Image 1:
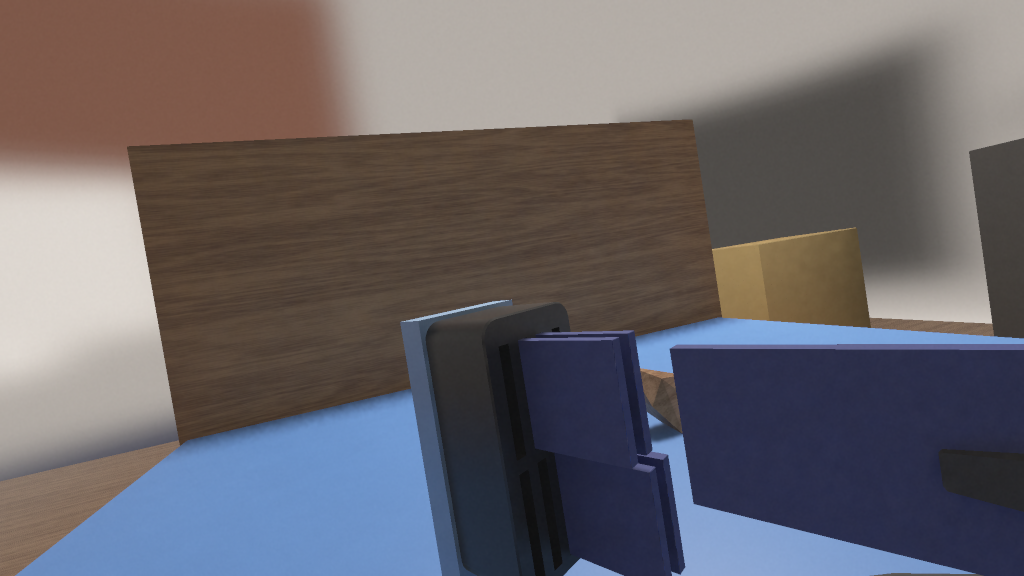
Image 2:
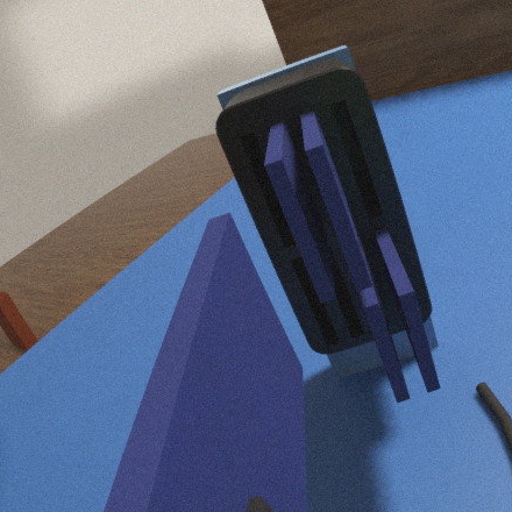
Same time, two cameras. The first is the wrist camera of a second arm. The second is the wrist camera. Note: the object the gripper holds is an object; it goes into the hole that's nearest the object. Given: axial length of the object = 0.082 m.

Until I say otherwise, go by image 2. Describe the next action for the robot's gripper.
It's lined up and straight, so slide it straight in.
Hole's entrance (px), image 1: (512, 401)
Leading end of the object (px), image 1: (684, 423)
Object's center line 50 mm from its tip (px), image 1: (885, 448)
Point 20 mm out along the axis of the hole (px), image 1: (547, 406)
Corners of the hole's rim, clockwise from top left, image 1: (498, 346), (508, 343), (526, 455), (516, 461)
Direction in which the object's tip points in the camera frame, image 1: [-0.73, 0.10, 0.68]
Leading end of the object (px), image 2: (259, 300)
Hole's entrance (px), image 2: (270, 192)
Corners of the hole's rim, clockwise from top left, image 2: (239, 137), (254, 132), (299, 243), (285, 247)
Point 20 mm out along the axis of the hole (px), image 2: (268, 211)
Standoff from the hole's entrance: 77.7 mm
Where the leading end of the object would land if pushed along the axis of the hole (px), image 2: (270, 192)
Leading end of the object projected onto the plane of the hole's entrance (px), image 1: (512, 401)
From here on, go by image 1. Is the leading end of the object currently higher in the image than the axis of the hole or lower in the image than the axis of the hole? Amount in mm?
Lower, 0.1 mm
